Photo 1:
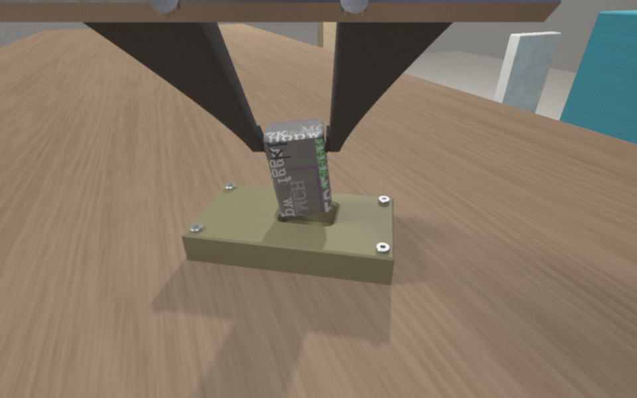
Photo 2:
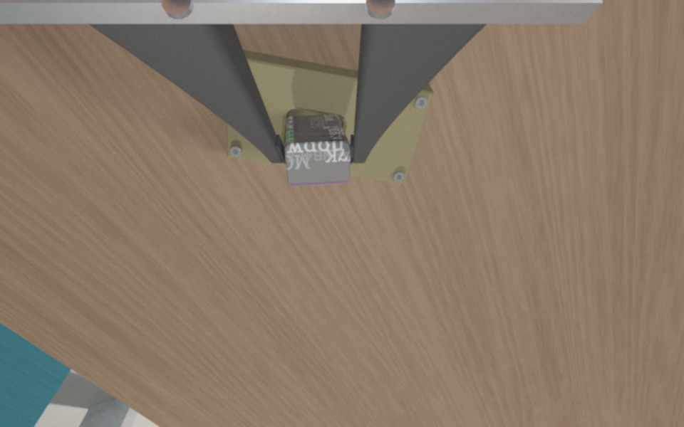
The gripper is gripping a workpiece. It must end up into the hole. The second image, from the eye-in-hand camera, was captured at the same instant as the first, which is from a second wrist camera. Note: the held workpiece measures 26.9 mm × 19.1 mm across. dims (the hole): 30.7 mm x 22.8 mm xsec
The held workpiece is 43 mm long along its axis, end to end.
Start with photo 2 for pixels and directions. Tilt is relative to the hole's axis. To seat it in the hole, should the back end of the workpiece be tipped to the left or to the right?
left
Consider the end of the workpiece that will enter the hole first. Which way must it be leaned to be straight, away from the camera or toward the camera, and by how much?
Toward the camera, 7°
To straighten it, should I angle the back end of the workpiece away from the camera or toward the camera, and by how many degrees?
Away from the camera, 7 degrees
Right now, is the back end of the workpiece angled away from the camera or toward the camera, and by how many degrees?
Toward the camera, 7 degrees
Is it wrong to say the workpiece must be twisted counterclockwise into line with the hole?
Yes
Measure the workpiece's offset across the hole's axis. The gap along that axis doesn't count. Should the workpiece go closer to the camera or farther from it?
Farther
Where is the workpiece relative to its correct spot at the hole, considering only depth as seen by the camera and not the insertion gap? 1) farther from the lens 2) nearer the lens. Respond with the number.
2
